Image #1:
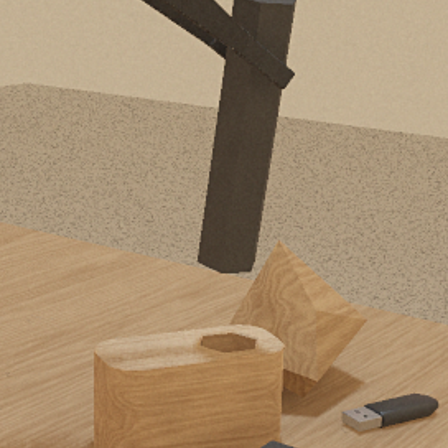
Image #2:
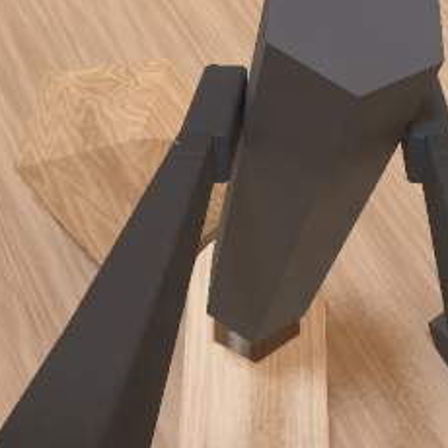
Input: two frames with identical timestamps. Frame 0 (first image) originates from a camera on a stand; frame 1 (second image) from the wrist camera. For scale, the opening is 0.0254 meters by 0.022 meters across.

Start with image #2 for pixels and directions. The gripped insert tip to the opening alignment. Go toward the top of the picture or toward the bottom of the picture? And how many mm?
Up, 3 mm
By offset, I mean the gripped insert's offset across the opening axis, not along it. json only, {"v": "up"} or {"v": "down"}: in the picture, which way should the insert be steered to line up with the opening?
{"v": "up"}
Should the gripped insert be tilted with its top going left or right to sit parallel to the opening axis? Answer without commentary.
Left
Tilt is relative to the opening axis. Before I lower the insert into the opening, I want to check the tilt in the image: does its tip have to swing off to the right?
Yes
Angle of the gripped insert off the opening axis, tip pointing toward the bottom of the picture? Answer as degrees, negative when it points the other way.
3
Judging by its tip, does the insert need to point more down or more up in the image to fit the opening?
up
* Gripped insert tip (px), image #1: [226, 261]
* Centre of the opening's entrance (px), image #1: [228, 341]
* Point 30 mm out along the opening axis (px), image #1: [230, 269]
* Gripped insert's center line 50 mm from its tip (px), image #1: [244, 141]
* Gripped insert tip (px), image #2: [257, 286]
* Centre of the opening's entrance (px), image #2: [256, 310]
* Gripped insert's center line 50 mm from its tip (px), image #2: [290, 195]
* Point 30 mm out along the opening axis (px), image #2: [250, 279]
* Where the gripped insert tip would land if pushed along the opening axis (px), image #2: [264, 321]
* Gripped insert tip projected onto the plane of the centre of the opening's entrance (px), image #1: [224, 343]
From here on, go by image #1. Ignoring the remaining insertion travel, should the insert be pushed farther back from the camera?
Yes.
